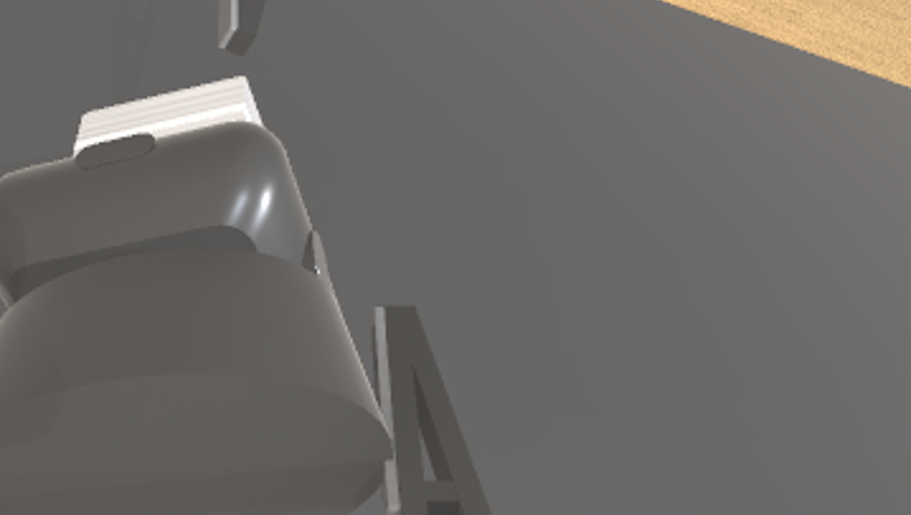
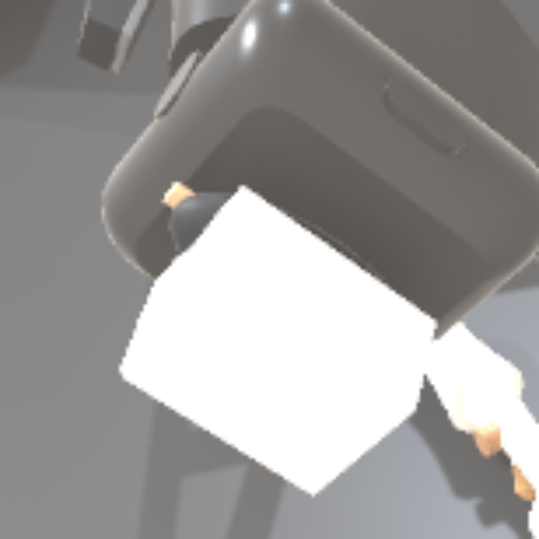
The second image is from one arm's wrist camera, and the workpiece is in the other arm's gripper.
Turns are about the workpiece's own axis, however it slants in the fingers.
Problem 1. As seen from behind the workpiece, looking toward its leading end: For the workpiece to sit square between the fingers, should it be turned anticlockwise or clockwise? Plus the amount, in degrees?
Clockwise, 15°
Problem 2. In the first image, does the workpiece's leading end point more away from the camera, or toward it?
Away
